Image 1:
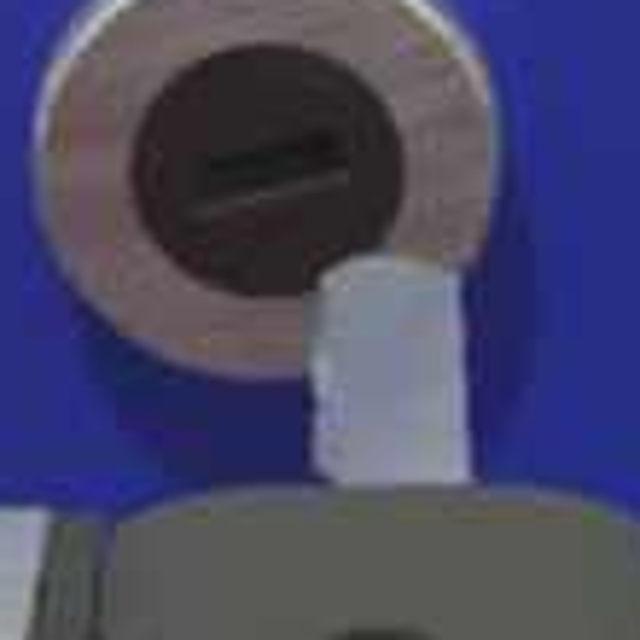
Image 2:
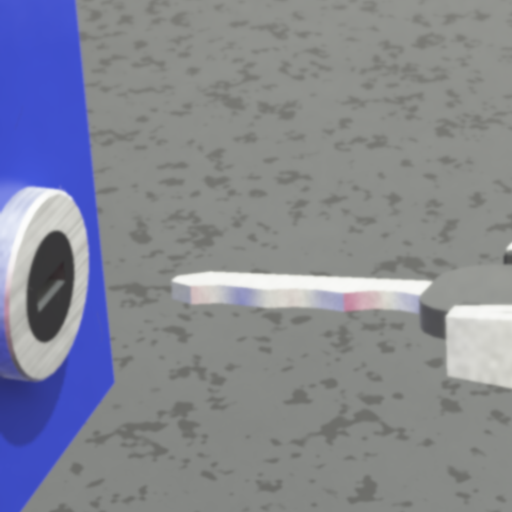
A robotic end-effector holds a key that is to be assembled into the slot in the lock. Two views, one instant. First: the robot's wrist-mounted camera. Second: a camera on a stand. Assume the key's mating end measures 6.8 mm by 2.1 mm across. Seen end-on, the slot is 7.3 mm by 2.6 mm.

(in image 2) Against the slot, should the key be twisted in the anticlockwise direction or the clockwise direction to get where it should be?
anticlockwise
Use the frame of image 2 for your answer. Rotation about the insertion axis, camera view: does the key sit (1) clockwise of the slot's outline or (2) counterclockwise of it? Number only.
1
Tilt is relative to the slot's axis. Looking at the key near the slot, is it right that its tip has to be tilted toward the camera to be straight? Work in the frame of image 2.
Yes
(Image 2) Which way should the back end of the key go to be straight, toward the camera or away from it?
Away from the camera, by 3°.
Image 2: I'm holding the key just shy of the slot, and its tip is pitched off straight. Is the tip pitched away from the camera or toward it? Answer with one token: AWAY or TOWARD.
AWAY
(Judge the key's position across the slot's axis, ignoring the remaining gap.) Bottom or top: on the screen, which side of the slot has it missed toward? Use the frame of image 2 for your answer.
top
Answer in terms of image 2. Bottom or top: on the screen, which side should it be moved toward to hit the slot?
bottom
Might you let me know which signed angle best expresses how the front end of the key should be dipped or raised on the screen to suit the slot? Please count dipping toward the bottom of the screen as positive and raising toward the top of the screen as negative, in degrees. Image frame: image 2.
-4°
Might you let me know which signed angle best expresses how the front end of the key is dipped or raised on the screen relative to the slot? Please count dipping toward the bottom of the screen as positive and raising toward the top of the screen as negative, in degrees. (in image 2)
+4°
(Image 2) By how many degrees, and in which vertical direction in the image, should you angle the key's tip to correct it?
4° up
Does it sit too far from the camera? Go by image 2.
Yes.
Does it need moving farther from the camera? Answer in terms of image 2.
No.
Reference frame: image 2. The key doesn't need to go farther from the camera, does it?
No, it doesn't.
